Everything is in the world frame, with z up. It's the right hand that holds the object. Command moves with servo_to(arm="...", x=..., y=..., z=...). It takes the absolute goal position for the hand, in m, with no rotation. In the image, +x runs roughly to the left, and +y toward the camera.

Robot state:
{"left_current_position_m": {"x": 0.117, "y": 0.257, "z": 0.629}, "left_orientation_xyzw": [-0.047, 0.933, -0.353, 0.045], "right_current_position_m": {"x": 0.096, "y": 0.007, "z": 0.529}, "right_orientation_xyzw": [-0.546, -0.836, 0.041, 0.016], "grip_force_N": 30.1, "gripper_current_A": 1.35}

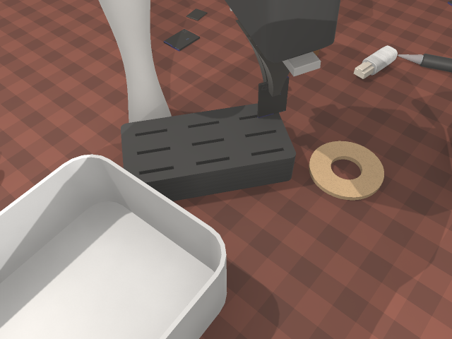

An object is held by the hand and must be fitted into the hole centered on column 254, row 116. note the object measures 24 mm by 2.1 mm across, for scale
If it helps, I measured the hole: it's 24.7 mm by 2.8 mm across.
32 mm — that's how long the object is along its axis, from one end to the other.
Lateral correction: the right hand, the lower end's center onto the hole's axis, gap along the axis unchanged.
servo_to(arm="right", x=0.110, y=0.010, z=0.529)
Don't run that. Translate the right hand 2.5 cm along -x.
servo_to(arm="right", x=0.071, y=0.007, z=0.529)
